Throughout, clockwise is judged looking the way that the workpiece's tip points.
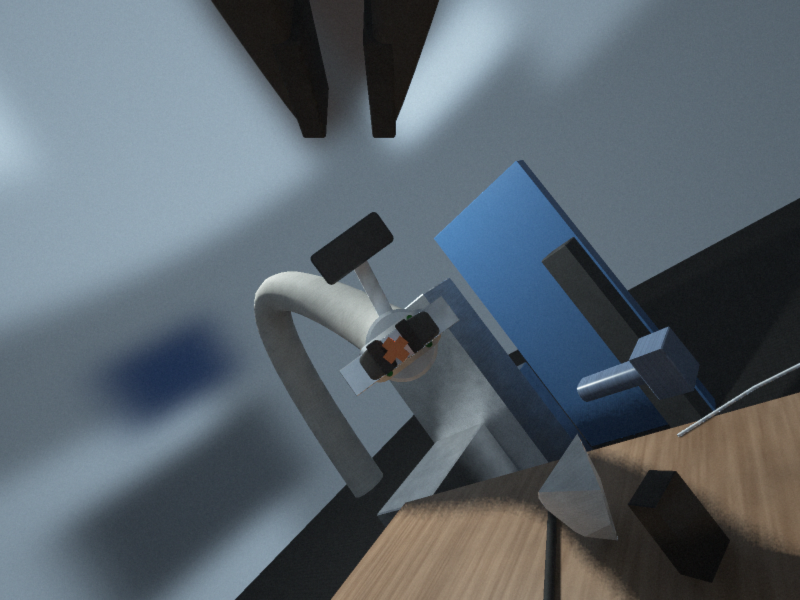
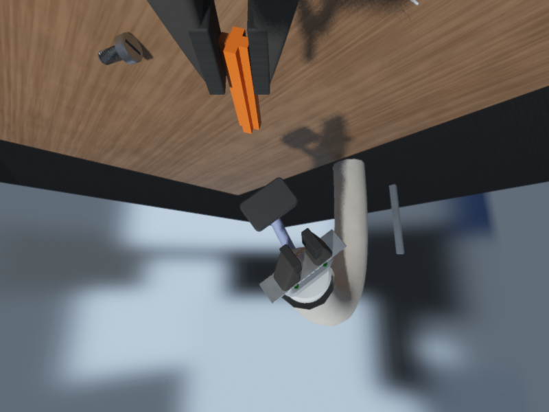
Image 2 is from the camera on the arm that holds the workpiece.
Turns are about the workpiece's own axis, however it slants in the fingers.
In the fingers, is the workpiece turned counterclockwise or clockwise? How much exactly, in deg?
Clockwise, 15.7°
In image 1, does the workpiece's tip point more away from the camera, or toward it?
Toward
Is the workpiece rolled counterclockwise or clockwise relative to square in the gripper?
Clockwise
